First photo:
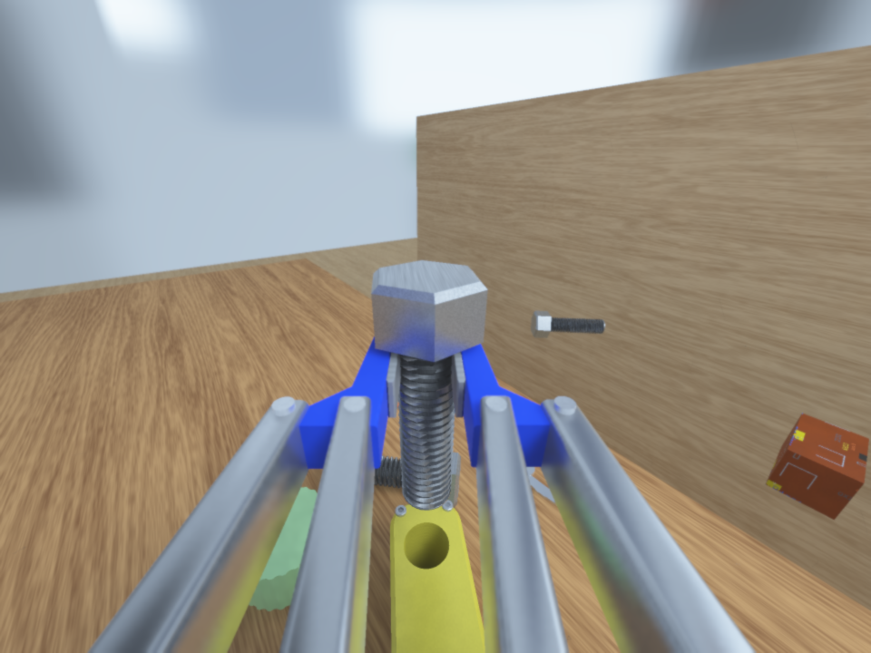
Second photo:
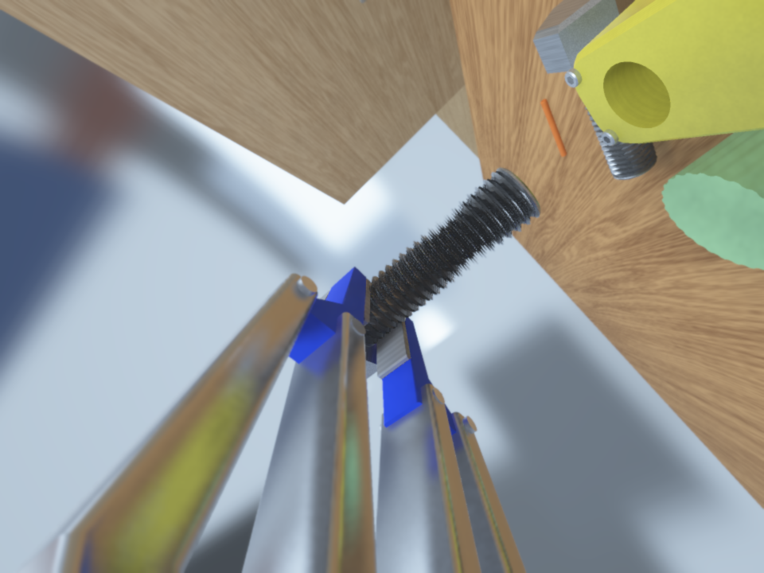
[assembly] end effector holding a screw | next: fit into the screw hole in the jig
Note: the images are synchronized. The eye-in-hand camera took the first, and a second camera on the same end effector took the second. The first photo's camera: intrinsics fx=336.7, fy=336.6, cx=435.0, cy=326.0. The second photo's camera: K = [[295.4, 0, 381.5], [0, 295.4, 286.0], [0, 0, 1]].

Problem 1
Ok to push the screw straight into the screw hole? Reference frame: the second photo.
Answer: Yes. It's lined up and straight, so push it straight in.
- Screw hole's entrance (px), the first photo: [426, 544]
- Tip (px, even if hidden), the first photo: [426, 489]
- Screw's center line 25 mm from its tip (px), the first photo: [426, 442]
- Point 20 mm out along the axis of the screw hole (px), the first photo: [426, 515]
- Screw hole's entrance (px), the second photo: [634, 96]
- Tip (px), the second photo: [519, 190]
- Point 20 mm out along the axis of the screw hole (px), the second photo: [567, 151]
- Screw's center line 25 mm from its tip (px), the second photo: [454, 244]
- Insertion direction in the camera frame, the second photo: [0.73, -0.62, -0.28]
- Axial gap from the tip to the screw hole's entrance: 36.0 mm
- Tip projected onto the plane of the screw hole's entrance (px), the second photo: [634, 96]
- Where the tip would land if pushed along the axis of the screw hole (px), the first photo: [426, 544]
